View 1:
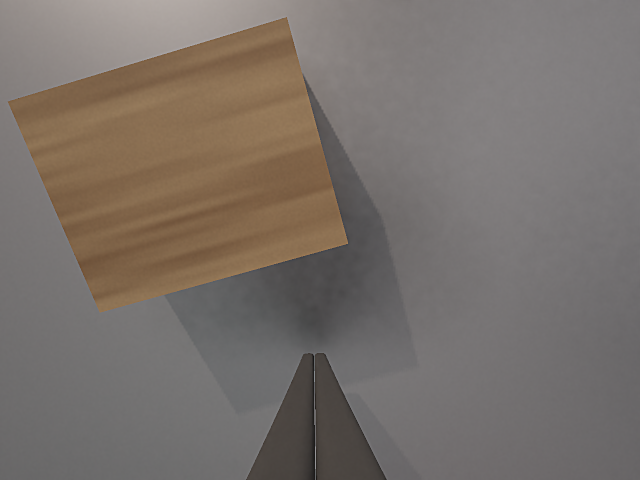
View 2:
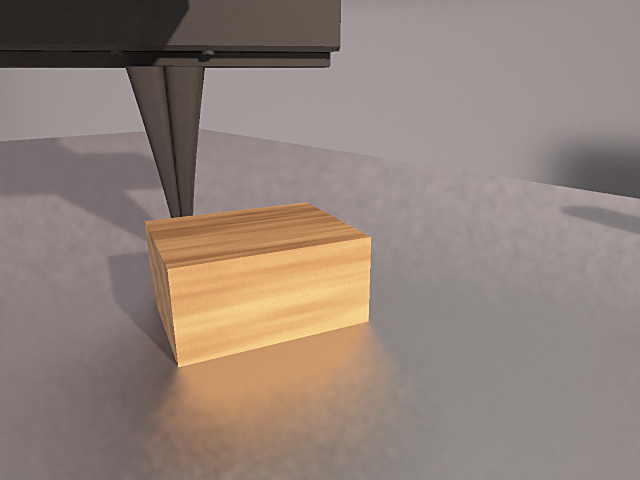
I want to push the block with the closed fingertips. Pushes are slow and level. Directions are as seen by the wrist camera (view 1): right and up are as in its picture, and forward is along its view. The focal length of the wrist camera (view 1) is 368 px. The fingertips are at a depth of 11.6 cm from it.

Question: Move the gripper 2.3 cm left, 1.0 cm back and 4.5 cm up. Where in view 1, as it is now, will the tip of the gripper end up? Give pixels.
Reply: [233, 228]

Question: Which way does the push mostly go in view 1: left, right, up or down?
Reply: up

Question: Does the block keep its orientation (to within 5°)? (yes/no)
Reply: yes

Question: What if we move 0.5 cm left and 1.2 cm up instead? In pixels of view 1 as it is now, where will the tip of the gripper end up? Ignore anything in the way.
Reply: [299, 331]

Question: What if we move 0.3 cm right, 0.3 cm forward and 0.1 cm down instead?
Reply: [323, 372]

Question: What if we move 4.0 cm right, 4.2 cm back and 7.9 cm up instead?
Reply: [509, 51]

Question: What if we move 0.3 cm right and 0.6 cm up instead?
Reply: [325, 352]
